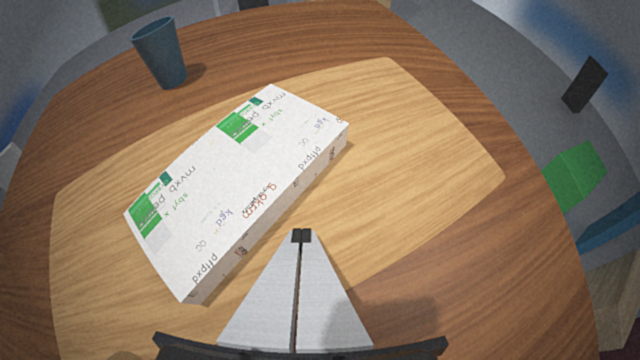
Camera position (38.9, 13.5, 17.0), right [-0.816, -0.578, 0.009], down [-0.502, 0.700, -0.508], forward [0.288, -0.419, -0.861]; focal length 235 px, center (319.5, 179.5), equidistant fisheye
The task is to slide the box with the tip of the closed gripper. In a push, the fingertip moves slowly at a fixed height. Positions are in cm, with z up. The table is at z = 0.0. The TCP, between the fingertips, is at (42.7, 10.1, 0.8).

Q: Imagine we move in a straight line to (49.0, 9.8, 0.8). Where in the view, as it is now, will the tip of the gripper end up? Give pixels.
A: (244, 186)

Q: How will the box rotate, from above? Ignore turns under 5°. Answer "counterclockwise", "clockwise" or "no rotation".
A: no rotation

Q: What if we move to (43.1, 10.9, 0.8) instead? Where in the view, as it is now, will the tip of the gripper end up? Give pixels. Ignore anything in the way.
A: (292, 239)
